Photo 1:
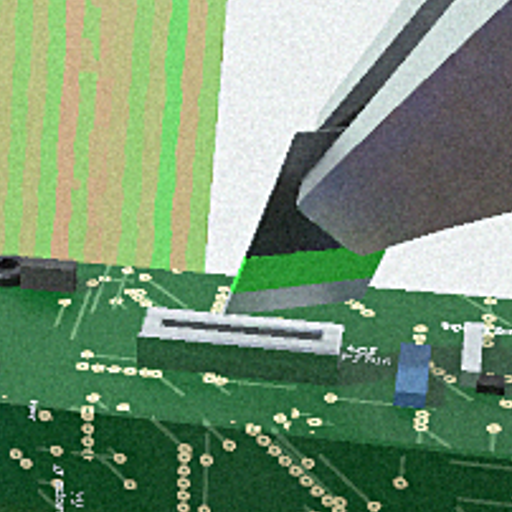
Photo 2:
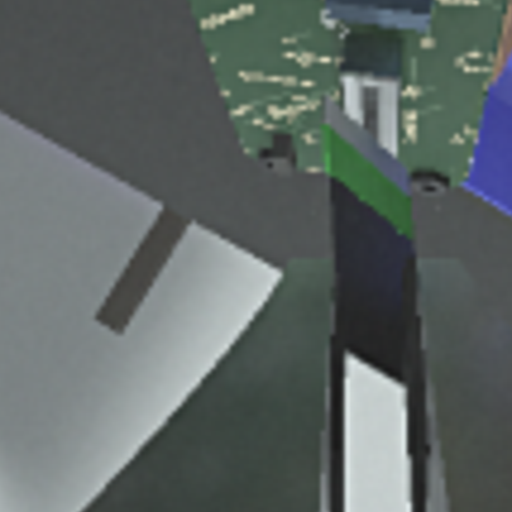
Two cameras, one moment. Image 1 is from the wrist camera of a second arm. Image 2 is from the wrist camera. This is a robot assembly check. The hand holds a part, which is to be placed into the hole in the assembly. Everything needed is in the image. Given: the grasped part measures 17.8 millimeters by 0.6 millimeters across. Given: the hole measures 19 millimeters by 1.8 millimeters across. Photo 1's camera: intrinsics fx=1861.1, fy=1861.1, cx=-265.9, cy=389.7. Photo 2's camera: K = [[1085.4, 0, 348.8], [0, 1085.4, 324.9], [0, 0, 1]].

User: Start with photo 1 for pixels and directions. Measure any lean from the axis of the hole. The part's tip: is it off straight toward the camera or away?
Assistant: Away, by 14.8°.
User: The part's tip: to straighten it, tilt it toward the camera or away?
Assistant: Toward, by 14.8°.
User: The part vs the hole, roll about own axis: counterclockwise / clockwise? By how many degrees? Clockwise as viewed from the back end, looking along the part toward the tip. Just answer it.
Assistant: counterclockwise, 30.8°
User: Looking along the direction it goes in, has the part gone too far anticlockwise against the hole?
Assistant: Yes
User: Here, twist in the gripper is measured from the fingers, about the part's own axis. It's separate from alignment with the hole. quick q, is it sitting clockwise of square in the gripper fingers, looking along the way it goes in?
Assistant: no
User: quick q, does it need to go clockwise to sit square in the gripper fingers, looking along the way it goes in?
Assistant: yes
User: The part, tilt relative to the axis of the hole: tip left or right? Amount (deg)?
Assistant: left, 13.7°
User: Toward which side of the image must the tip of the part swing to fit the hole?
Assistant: Right
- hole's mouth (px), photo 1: (240, 327)
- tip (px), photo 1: (292, 305)
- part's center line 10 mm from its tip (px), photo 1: (317, 249)
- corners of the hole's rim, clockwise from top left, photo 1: (162, 316), (322, 331), (320, 339), (159, 324)
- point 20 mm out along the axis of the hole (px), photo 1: (247, 182)
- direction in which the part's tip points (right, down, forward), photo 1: [-0.06, 0.61, 0.79]
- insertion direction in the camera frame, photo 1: [0.11, 0.82, 0.56]
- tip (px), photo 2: (365, 133)
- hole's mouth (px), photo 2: (370, 119)
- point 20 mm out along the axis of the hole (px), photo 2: (343, 283)
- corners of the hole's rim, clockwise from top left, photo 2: (360, 85), (377, 88), (378, 148), (363, 146)
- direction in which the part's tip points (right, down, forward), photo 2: [-0.07, -0.90, 0.44]
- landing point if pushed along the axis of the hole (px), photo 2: (371, 100)
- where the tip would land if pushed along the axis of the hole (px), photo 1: (290, 333)
